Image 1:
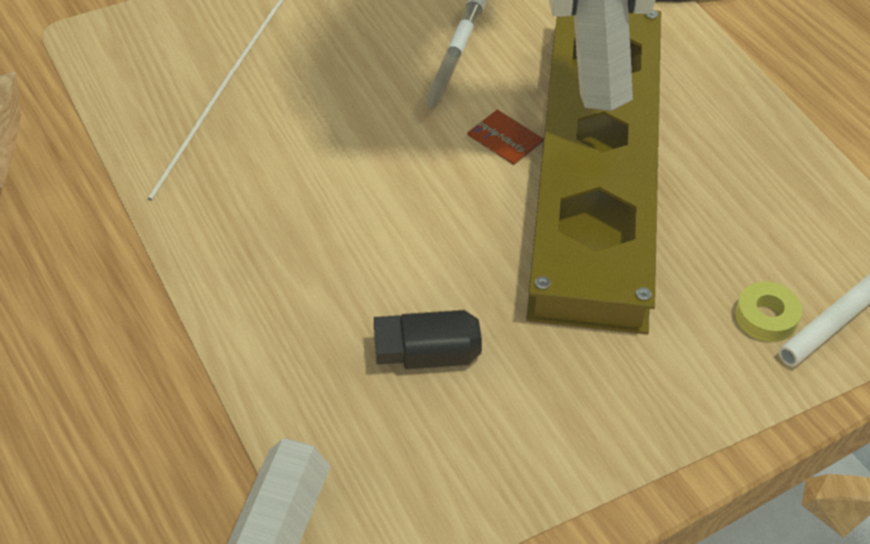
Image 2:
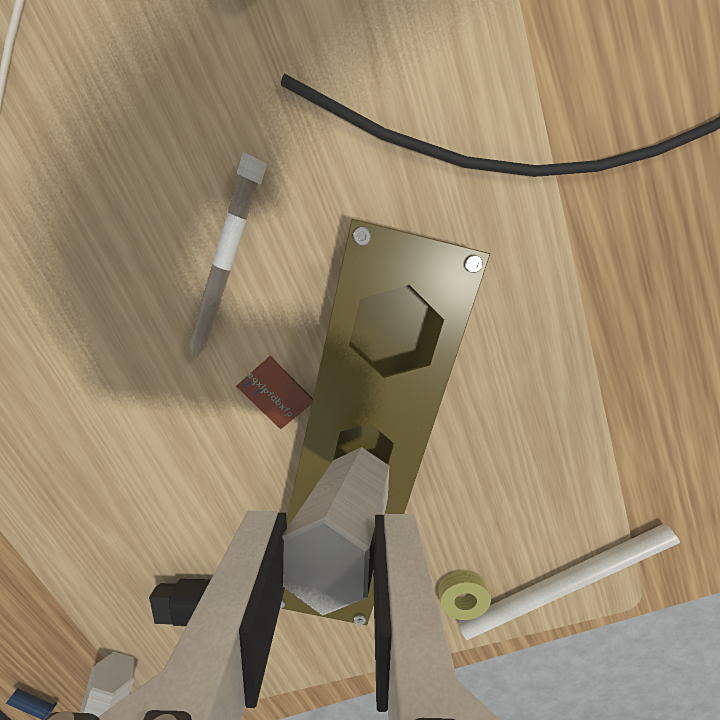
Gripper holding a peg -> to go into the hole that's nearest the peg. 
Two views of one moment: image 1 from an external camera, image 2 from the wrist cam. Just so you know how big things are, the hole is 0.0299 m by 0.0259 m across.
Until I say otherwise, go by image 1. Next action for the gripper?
Swing the peg's back end 11 degrees right and 11 degrees toward the camera, pivoting on its tip. Twist it 12 degrees clockwise, as seen from its back end. Shift the peg 1 mm right. Then push it straight in.
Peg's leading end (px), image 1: [606, 98]
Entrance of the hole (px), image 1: [602, 131]
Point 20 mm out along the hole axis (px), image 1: [607, 102]
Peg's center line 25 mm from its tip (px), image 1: [603, 52]
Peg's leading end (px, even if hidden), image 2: [360, 478]
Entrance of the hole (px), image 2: [363, 451]
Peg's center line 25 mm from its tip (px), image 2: [349, 504]
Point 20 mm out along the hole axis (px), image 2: [362, 476]
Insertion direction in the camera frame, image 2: [0.02, -0.31, 0.95]
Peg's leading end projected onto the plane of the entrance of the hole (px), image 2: [361, 449]
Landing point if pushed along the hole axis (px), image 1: [600, 130]
